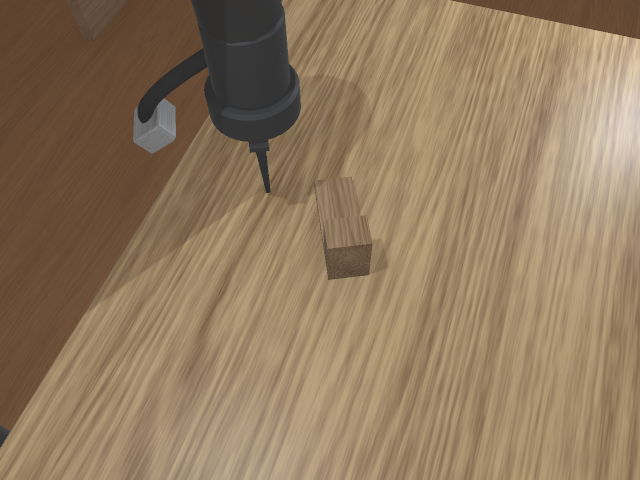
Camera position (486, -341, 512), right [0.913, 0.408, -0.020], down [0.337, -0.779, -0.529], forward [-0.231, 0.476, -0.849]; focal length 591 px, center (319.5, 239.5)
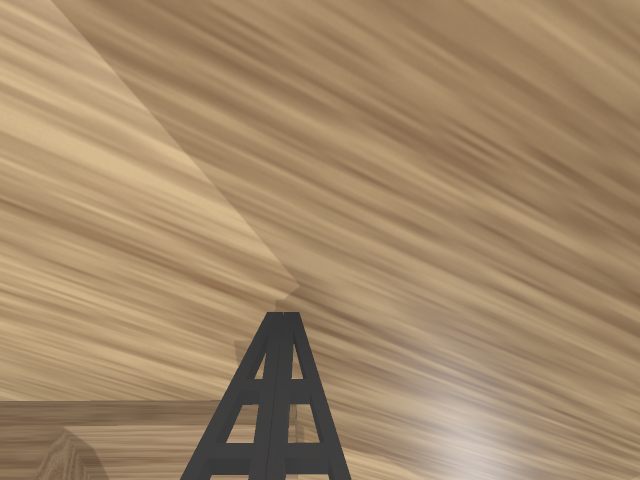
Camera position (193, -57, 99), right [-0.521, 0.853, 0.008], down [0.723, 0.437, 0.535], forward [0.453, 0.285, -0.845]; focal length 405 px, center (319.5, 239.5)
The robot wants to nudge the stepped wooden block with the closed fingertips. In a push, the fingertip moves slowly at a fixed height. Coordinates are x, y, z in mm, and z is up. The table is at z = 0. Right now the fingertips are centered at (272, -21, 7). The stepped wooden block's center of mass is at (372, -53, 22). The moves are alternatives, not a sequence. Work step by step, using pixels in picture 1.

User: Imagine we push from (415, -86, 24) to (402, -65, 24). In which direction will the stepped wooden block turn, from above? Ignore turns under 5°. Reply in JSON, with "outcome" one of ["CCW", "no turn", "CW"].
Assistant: Center of mass: (344, 236)
Path: (372, 278) to (368, 255)
Looking along the push, its line passes 20 mm right of the center of mass.
Pushing on the right turns it counterclockwise.
Answer: {"outcome": "CCW"}

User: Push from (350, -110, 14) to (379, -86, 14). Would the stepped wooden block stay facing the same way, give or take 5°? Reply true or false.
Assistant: Center of mass: (344, 236)
Path: (298, 279) to (336, 269)
Looking along the push, its line passes 29 mm right of the center of mass.
Pushing on the right turns it counterclockwise.
Answer: false

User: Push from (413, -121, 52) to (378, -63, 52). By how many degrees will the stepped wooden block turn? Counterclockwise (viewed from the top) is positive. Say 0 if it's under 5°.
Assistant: Center of mass: (344, 236)
Path: (357, 295) to (346, 230)
The line of the push goes through the center of mass.
That leaves almost no lever to turn it.
Answer: 0

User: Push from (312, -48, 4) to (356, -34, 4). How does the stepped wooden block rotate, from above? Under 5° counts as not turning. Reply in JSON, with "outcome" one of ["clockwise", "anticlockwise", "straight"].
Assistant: Center of mass: (344, 236)
Path: (291, 222) to (336, 226)
Looking along the push, its line passes 23 mm left of the center of mass.
Pushing on the left turns it clockwise.
Answer: {"outcome": "clockwise"}

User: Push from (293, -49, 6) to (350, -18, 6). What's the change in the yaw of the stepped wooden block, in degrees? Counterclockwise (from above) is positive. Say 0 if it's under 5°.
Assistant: Center of mass: (344, 236)
Path: (274, 216) to (337, 211)
Looking along the push, its line passes 41 mm left of the center of mass.
Pushing on the left turns it clockwise.
Answer: -21

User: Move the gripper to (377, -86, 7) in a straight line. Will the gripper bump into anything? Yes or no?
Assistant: Path of the gripper's tip: (268, 189) to (334, 272)
Height above the table: 7 mm to 7 mm
After 101 mm, a finger hits the stepped wooden block at (324, 227).
Answer: Yes
